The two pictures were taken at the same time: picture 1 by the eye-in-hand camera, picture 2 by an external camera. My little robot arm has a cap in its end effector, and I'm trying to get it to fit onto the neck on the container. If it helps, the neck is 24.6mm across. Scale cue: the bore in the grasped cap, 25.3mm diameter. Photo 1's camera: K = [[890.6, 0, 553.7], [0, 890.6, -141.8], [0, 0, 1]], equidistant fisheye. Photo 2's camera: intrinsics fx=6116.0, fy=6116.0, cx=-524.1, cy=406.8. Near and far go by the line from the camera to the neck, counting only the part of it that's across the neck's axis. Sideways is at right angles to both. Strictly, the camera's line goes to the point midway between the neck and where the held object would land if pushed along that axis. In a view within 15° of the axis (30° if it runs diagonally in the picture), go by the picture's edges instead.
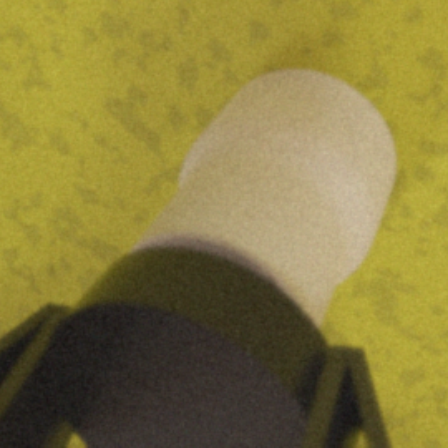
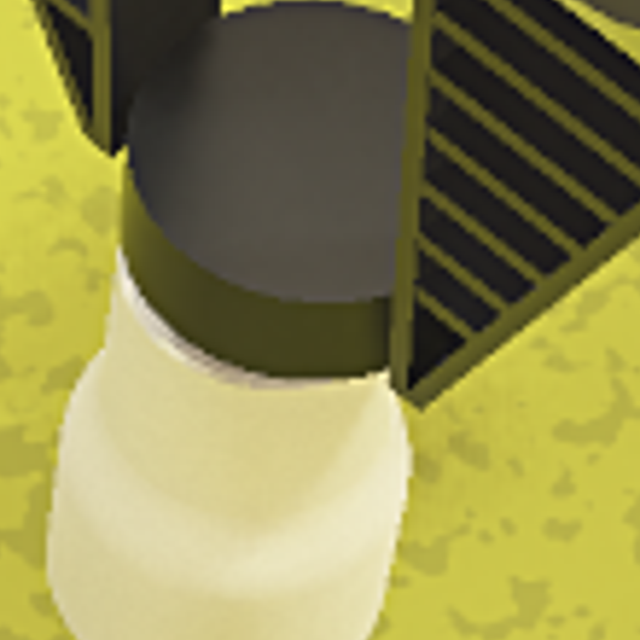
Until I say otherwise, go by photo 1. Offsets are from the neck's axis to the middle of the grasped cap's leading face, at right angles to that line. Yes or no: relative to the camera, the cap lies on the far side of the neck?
No

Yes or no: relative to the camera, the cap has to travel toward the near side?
No

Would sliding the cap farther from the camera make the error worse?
No

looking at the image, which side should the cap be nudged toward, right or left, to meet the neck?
left

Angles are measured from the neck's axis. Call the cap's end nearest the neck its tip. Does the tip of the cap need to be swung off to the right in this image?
No.
